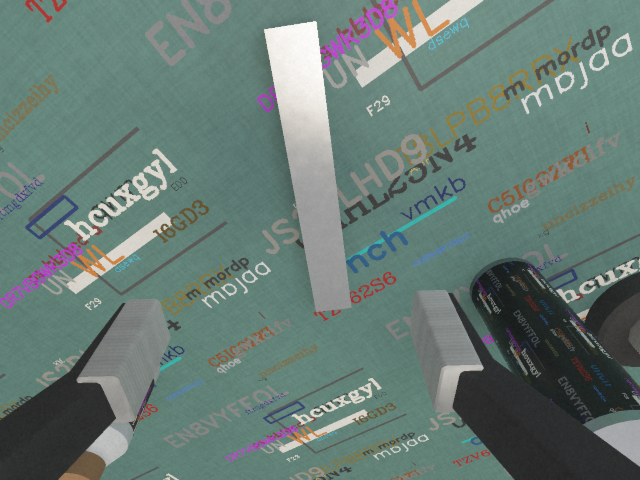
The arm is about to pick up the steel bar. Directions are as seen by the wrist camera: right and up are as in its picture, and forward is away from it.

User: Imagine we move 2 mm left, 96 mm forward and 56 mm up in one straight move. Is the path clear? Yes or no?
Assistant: Yes

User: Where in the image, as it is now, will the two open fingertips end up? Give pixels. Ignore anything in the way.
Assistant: [232, 179] and [366, 175]
